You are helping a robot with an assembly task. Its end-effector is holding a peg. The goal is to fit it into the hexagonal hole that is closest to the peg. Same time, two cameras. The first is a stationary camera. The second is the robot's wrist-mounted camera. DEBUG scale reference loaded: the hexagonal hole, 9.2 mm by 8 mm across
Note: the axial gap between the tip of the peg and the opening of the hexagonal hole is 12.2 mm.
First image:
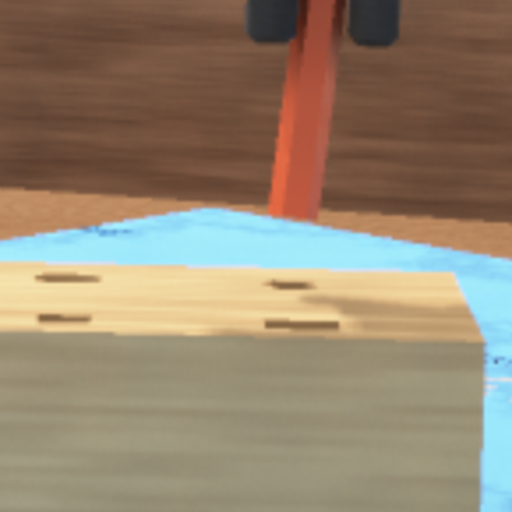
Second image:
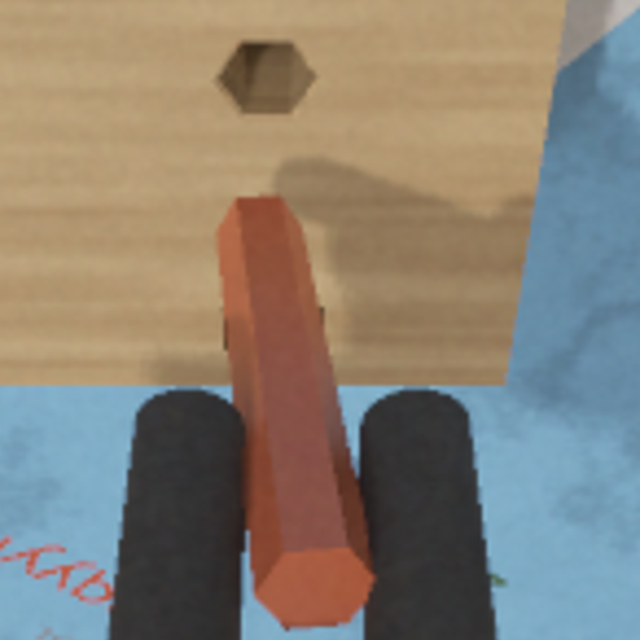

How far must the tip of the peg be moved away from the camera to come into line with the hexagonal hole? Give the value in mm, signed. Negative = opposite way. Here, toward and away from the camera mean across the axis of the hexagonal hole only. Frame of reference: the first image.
+7.9
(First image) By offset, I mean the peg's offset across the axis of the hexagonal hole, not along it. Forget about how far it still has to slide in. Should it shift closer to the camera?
No
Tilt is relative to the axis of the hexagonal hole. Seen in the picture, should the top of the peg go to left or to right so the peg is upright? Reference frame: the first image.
left
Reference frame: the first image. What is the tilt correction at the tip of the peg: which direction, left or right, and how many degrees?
Right, 6°
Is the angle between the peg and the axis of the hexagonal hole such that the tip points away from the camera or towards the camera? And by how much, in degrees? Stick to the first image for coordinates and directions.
Towards, 10°
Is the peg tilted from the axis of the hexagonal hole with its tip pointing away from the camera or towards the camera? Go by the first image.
Towards
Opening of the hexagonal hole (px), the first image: (292, 284)
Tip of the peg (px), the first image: (292, 217)
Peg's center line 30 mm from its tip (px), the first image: (317, 29)
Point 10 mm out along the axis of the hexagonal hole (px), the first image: (294, 222)
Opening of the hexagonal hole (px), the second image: (267, 81)
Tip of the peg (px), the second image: (259, 229)
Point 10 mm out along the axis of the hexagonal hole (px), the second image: (264, 144)
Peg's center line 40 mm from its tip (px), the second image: (308, 538)
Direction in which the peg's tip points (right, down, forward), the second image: [-0.11, -0.55, 0.83]
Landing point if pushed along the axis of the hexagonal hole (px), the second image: (262, 149)
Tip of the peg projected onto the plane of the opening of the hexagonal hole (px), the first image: (290, 293)
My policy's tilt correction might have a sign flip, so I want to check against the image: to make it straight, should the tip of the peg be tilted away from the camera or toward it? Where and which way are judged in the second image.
The tip should be tilted toward the camera.
